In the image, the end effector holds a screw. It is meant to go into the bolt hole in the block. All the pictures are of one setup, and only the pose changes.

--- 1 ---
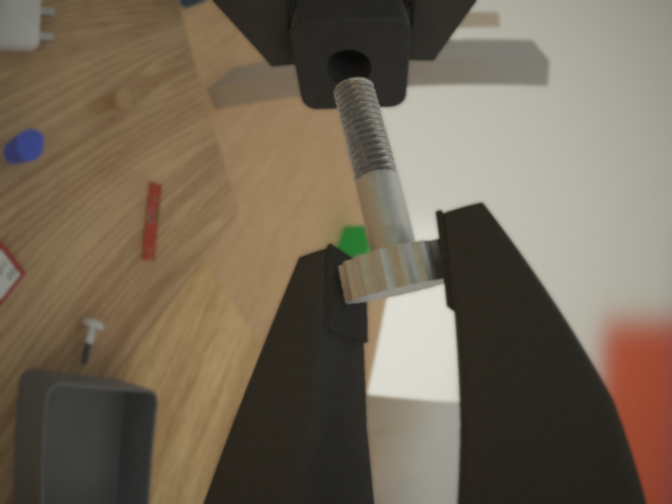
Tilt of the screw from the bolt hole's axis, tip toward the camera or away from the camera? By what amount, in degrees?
14.8° toward
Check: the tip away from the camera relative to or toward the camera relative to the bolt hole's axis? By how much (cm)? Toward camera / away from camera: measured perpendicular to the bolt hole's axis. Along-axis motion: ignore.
0.13 cm away
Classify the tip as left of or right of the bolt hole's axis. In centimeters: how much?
0.08 cm right

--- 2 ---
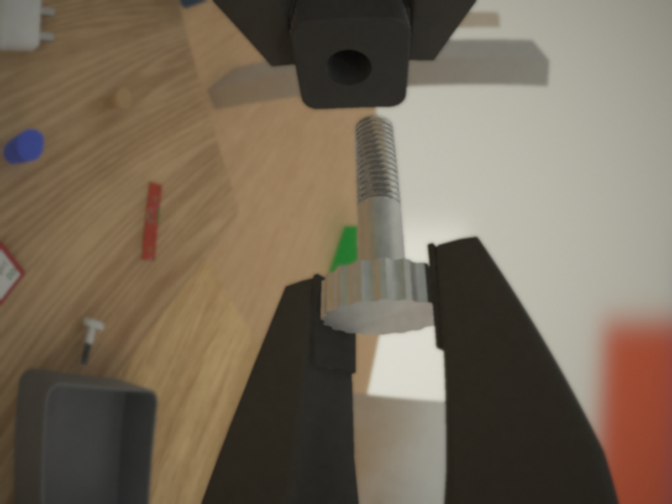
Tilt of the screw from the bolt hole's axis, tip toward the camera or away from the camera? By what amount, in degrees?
0.0°
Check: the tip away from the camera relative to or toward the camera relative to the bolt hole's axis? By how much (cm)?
0.92 cm away
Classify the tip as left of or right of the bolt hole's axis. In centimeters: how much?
0.45 cm right

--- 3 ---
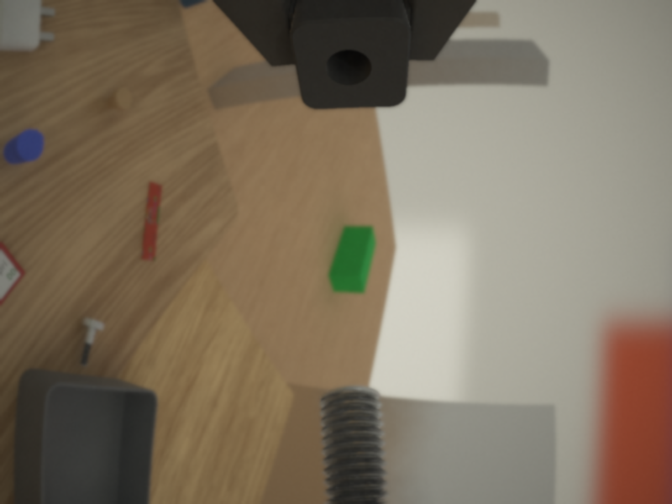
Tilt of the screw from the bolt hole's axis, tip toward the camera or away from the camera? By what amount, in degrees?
14.6° away
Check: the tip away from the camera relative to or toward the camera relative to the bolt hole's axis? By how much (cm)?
0.28 cm away
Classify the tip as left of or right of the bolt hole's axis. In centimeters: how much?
0.02 cm left

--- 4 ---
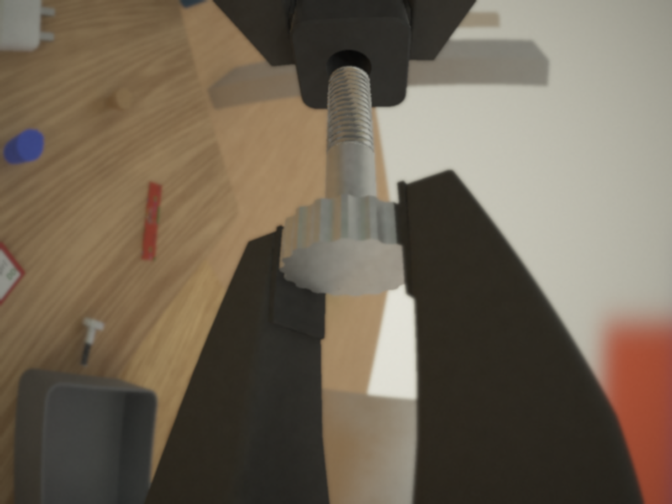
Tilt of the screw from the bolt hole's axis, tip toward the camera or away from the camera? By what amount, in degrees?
0.0°
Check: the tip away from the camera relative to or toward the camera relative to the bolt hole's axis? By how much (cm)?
0.00 cm
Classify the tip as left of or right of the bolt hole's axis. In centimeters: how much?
0.00 cm

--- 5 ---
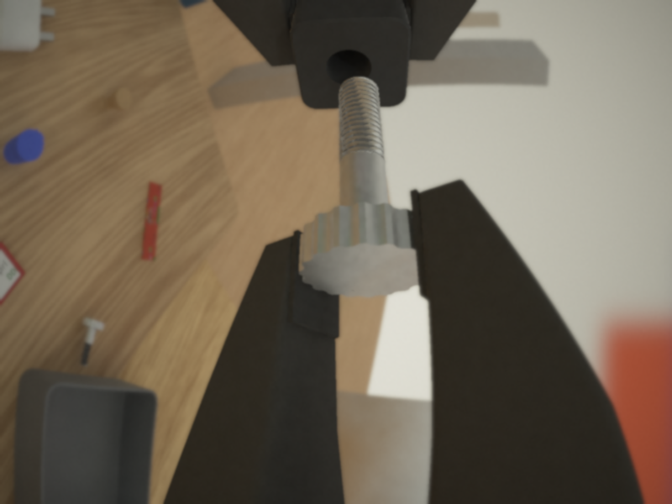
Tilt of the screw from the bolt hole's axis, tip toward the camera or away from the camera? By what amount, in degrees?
0.2° away
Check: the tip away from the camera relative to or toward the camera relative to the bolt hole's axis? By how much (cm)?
0.33 cm away
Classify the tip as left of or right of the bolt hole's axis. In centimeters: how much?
0.18 cm right

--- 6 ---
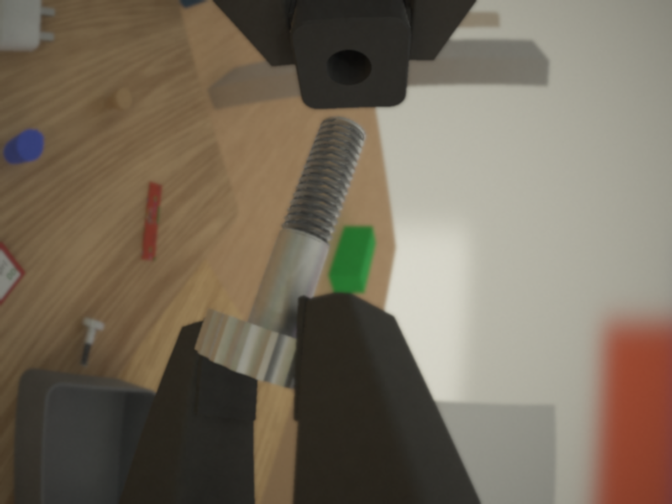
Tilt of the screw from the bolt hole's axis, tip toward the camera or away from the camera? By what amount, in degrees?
11.2° toward
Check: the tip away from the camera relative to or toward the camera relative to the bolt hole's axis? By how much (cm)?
0.16 cm toward
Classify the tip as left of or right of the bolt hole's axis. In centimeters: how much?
0.10 cm left

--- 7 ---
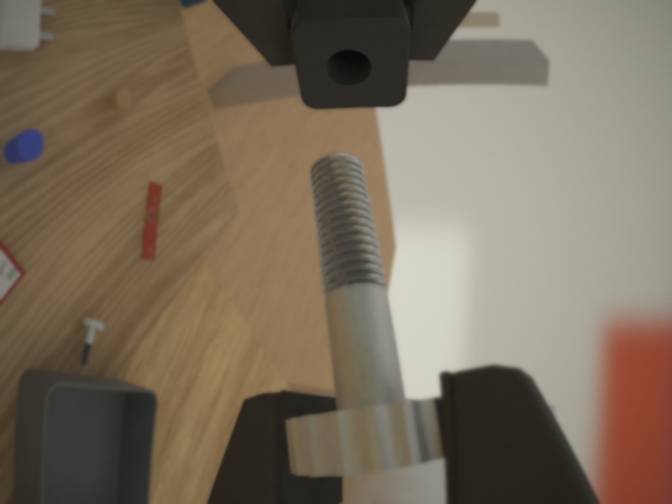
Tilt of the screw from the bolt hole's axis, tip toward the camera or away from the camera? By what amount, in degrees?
0.7° away
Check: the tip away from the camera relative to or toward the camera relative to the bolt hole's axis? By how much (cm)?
0.31 cm toward
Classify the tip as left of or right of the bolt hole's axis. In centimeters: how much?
0.21 cm left

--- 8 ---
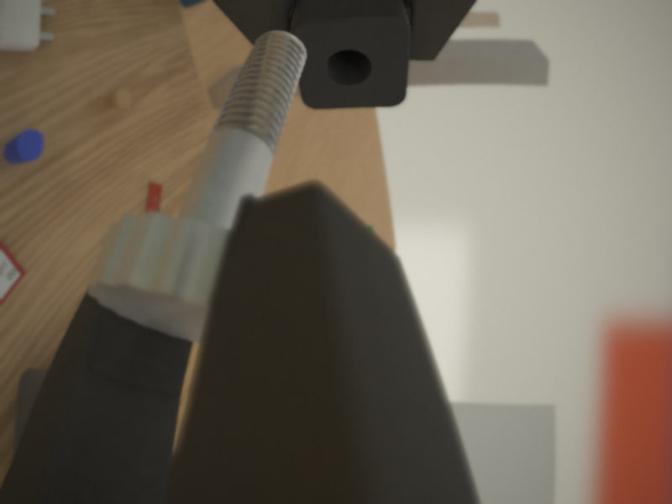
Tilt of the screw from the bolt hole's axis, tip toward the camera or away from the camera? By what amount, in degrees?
1.0° toward
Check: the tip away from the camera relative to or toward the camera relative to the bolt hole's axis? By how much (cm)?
1.46 cm toward
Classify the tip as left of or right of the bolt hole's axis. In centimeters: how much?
1.15 cm left
